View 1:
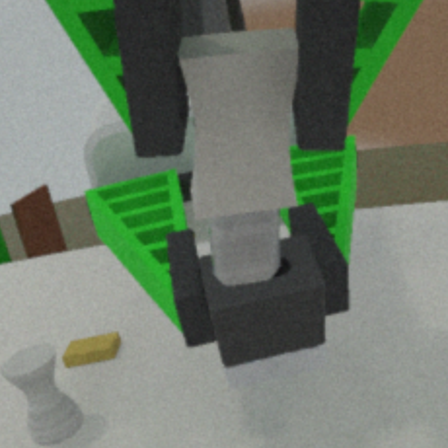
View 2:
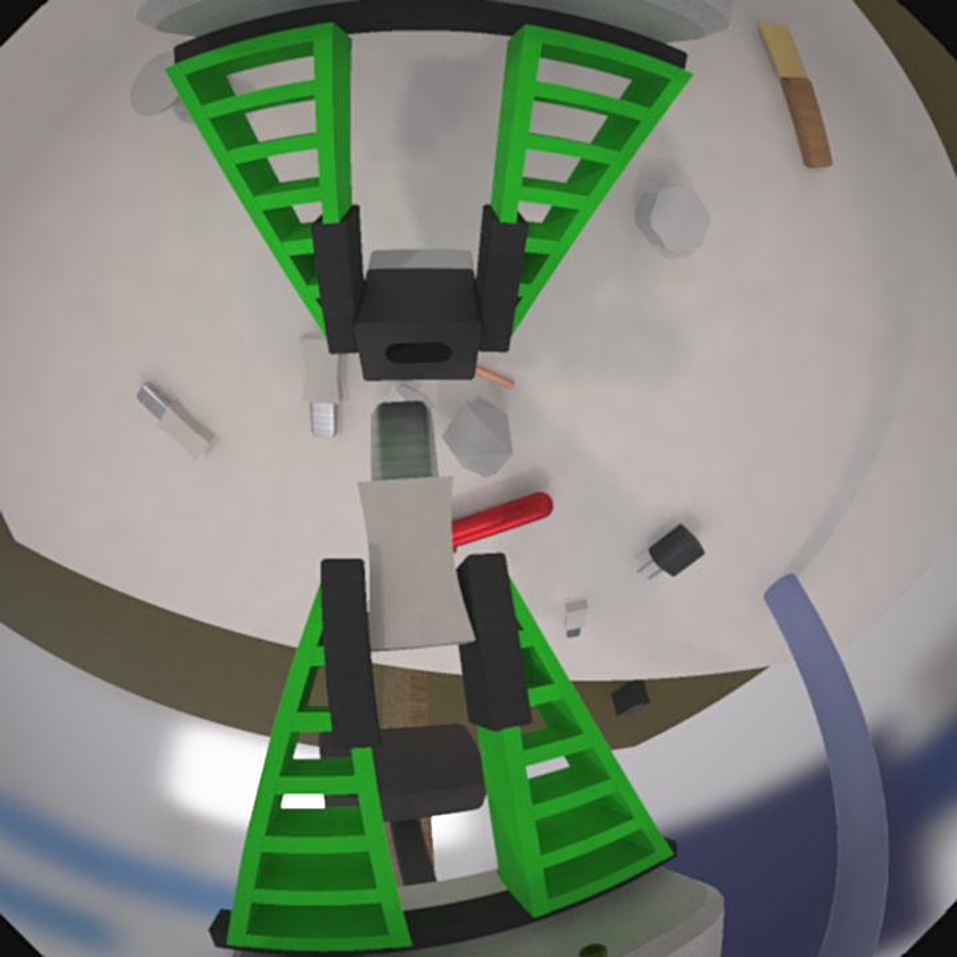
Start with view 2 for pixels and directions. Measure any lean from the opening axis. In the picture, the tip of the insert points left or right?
left

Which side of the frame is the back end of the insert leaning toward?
Right

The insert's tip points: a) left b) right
a

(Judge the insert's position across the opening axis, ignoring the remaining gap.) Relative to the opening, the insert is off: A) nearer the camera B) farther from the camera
B

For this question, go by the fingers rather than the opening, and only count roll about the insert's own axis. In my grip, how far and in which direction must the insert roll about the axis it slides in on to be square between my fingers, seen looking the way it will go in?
9° clockwise

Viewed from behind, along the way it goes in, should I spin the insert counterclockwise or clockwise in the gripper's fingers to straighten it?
clockwise

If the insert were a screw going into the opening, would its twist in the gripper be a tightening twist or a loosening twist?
It would be a loosening twist of 9 degrees.

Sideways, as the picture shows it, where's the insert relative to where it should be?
Too far left

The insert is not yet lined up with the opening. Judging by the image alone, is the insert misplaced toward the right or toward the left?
Toward the left

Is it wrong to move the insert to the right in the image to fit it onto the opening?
No
